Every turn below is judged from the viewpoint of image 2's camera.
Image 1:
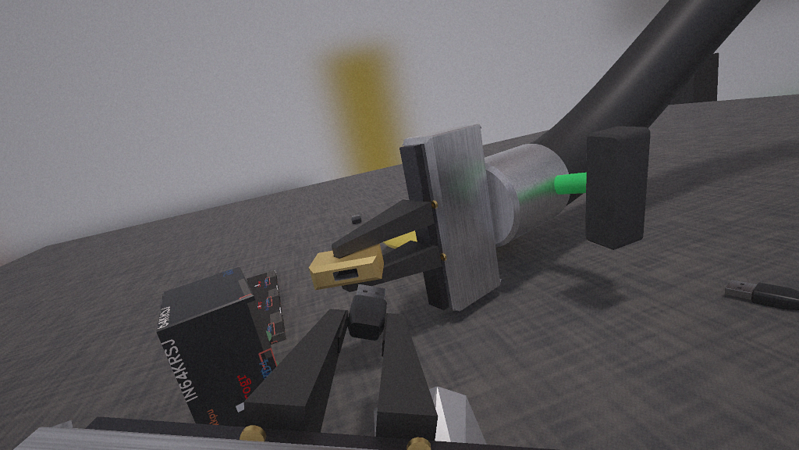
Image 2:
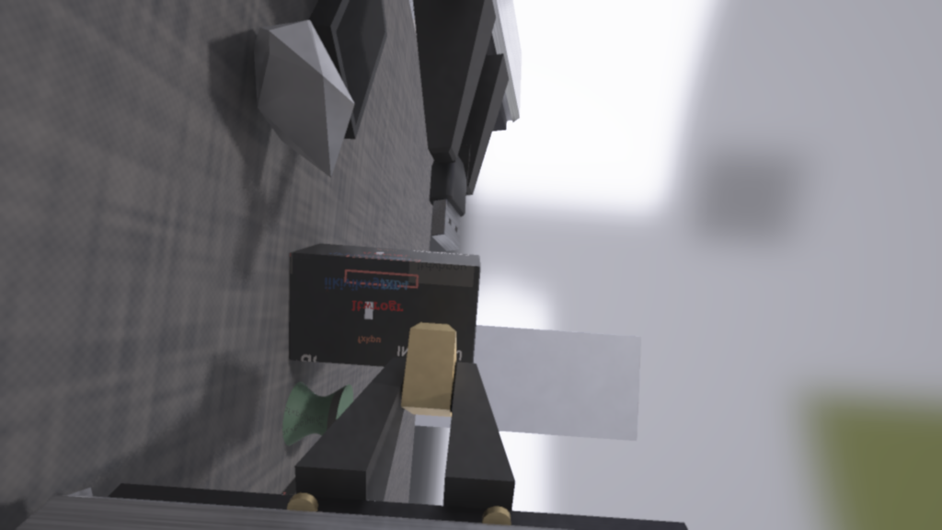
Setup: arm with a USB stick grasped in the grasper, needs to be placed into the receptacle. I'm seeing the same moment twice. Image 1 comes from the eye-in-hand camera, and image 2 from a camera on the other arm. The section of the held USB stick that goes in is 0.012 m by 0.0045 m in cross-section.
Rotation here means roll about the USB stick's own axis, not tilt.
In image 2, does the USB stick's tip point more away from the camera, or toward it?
Toward
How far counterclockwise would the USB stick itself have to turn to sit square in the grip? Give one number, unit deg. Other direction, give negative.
-6
